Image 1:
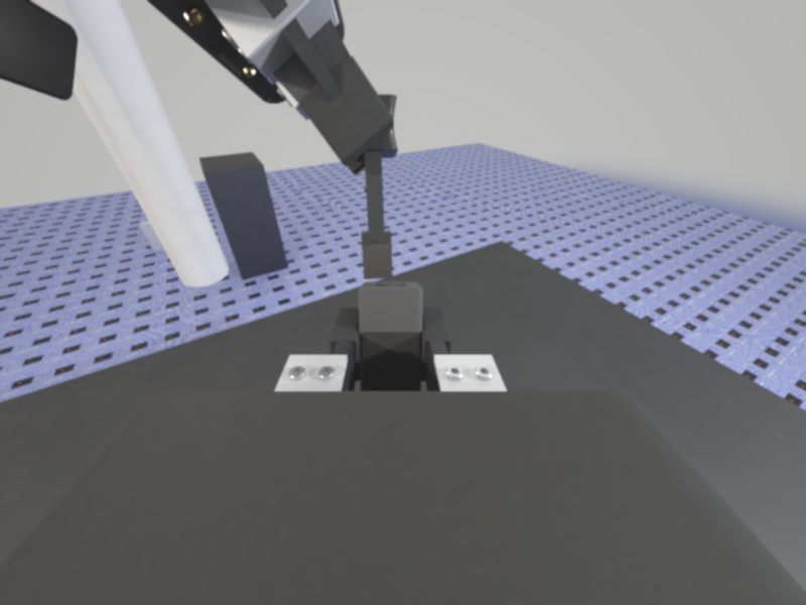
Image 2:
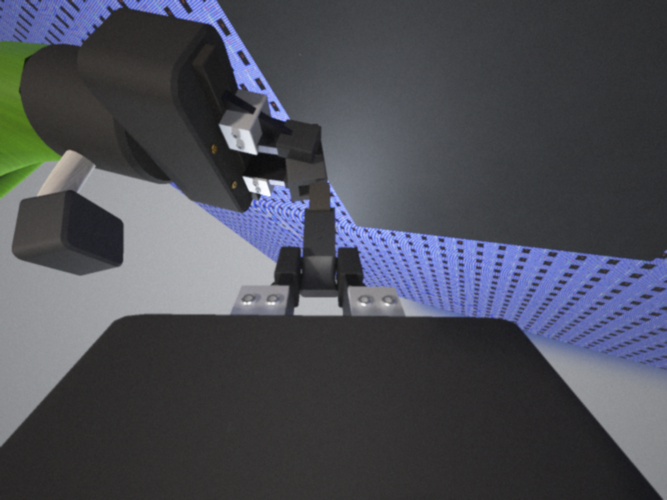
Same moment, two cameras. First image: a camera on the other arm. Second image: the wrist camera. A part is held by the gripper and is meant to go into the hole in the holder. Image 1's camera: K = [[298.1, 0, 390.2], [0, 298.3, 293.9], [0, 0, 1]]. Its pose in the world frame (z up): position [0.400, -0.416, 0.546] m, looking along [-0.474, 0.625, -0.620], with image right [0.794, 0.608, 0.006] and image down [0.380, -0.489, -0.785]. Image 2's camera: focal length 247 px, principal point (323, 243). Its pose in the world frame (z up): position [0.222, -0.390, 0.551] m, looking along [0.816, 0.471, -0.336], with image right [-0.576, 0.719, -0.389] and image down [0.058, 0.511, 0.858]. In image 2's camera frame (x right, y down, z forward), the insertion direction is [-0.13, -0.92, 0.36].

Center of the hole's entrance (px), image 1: (390, 284)
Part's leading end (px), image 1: (377, 275)
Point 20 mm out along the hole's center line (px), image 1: (390, 230)
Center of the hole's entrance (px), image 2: (308, 190)
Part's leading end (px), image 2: (320, 188)
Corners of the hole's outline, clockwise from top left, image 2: (298, 185), (318, 183), (318, 194), (299, 196)
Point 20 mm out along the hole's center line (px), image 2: (312, 220)
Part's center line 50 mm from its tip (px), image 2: (319, 272)
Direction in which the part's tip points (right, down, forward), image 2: [0.01, -0.92, 0.39]
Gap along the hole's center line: 3 mm
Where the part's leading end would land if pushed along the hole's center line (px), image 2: (319, 184)
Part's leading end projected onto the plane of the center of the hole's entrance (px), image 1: (377, 282)
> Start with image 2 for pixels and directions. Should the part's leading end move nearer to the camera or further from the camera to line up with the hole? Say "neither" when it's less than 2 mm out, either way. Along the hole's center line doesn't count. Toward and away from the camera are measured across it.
Further
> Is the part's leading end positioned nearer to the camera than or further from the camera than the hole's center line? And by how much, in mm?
Nearer, 5 mm
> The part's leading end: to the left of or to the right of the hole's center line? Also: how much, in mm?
Right, 7 mm
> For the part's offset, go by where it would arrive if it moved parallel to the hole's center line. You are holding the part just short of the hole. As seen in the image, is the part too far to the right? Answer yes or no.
Yes
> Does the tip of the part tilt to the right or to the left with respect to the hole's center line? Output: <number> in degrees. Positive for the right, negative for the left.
8.0
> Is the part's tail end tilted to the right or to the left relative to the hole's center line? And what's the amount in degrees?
Left, 8.0 degrees
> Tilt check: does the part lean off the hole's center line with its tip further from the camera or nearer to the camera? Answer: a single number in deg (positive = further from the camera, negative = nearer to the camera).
2.4
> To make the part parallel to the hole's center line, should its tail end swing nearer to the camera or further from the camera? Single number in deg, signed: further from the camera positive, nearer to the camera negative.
2.4
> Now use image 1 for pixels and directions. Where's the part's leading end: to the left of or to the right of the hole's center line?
Left
